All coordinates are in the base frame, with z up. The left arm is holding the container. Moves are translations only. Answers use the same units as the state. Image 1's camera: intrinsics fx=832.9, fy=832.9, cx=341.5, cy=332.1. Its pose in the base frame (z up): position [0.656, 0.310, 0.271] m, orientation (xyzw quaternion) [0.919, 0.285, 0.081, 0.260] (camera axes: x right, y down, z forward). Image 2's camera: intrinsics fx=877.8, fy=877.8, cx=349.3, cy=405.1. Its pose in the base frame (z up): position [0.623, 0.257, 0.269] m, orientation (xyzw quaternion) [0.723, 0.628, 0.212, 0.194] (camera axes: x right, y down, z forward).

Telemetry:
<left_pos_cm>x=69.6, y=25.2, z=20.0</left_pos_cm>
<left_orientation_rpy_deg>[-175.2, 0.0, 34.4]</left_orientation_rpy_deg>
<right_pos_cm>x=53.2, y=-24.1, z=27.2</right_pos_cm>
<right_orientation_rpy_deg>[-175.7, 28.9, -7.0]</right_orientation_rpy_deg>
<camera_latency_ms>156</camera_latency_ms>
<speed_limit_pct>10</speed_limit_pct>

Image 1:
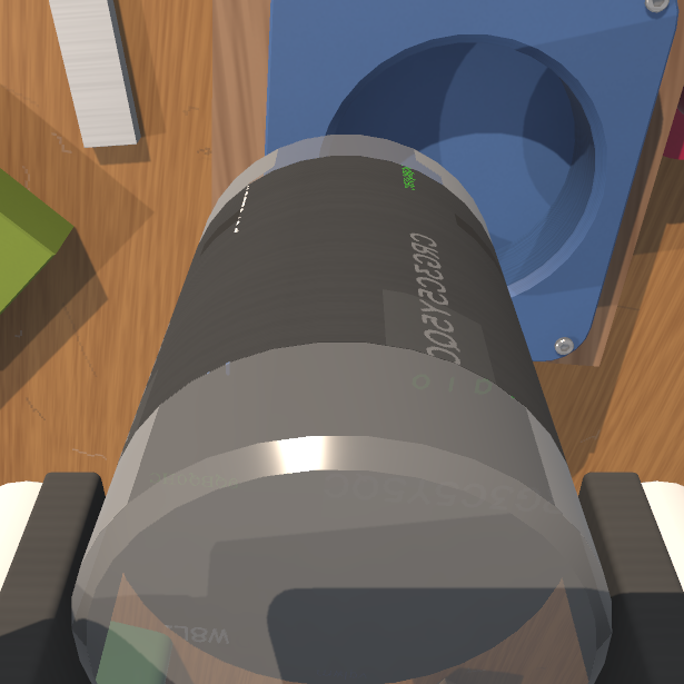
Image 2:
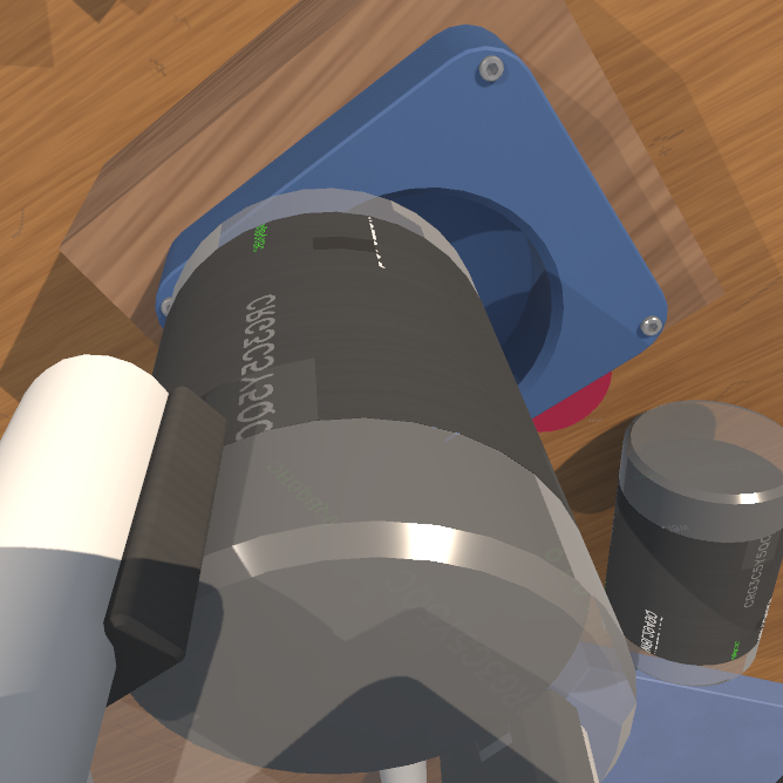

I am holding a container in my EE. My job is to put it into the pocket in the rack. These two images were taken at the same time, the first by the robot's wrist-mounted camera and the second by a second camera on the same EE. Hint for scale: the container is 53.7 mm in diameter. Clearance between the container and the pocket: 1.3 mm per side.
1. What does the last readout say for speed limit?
10%
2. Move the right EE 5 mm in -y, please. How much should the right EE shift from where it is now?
x=0.0, y=-0.5, z=0.0
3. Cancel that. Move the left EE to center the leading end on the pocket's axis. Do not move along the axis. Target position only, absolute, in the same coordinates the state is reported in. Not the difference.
x=71.2, y=27.1, z=20.0
